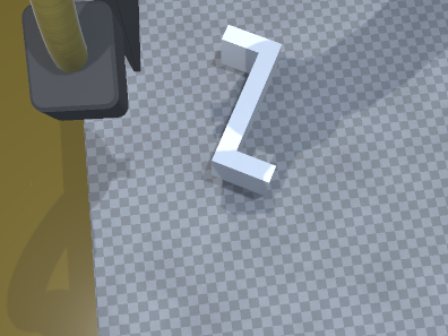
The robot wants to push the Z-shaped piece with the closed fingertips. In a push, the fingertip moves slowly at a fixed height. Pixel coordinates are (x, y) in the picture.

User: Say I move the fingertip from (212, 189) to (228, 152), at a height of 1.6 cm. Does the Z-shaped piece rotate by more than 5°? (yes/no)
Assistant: no
